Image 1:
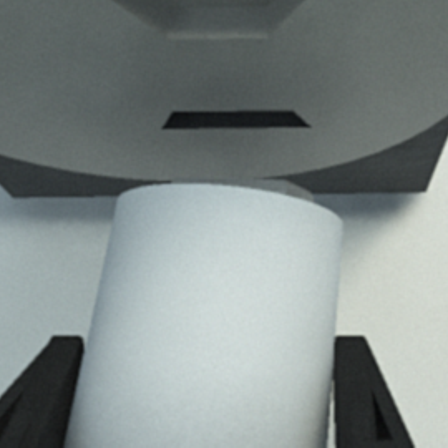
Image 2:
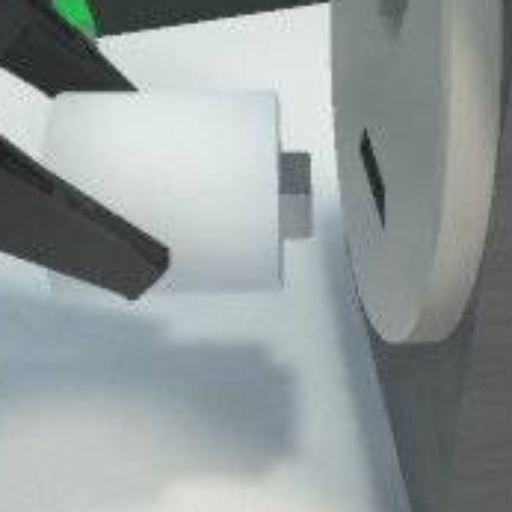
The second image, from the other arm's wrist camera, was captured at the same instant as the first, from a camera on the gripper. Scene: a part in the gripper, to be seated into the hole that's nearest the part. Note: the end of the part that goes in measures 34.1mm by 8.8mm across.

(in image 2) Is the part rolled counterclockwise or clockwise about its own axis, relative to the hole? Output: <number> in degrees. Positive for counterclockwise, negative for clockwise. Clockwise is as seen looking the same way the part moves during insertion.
12
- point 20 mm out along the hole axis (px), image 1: (230, 206)
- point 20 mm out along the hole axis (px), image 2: (284, 175)
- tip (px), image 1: (234, 184)
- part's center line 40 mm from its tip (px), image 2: (131, 193)
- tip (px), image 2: (311, 189)
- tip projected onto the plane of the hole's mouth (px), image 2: (371, 187)
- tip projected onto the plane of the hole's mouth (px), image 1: (237, 127)
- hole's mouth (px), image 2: (372, 172)
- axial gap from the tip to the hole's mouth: 14 mm
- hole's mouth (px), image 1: (234, 119)
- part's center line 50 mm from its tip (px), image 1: (198, 441)
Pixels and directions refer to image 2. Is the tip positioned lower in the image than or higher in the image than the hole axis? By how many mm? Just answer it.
lower, 3 mm
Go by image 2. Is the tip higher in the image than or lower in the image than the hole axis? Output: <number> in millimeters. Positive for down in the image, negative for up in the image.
3
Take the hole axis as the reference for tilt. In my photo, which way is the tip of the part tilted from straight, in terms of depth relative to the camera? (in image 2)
Toward the camera
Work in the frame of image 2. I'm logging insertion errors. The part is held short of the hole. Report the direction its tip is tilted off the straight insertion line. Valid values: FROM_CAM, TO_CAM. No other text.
TO_CAM
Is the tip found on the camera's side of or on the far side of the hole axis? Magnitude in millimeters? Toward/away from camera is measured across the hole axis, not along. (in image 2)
far side, 2 mm
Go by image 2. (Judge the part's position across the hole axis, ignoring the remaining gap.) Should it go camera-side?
Yes.
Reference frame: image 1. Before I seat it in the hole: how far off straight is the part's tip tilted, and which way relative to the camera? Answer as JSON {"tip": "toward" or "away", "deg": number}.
{"tip": "toward", "deg": 4}
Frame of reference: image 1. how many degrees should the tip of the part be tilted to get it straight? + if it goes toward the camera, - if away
-4°
